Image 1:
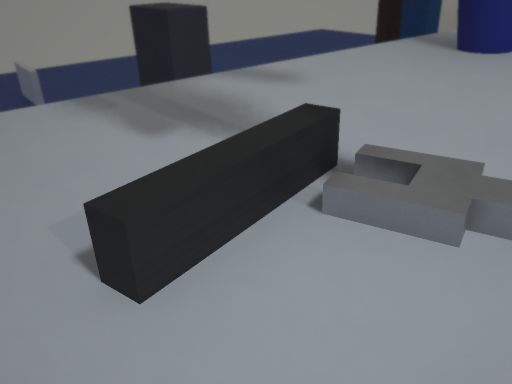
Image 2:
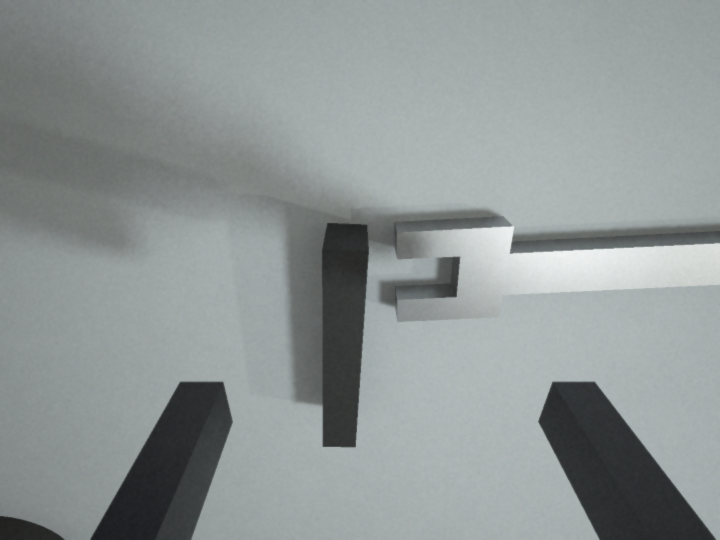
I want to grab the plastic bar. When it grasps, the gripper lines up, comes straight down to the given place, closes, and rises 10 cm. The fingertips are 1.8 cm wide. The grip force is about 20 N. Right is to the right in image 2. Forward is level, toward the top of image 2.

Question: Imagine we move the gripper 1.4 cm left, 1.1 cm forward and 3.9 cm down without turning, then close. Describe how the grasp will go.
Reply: The fingers miss it, and close on air.

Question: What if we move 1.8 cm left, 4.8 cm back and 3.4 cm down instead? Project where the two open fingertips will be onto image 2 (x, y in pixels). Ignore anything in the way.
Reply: (232, 414) and (446, 414)

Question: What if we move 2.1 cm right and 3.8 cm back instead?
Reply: (304, 470) and (572, 469)
